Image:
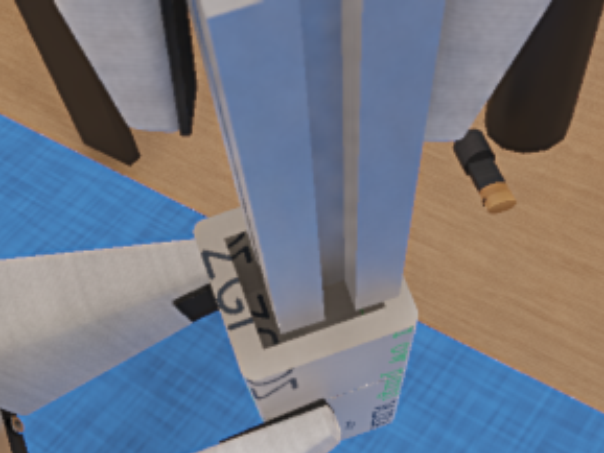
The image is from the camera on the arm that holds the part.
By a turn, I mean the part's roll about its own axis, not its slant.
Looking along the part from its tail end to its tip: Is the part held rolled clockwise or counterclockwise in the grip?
counterclockwise

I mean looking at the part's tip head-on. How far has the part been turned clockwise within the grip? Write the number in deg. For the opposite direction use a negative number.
18

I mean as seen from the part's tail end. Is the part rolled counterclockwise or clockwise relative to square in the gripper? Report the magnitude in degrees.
counterclockwise, 18°

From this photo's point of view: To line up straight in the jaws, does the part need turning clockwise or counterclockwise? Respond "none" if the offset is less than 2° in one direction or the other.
clockwise
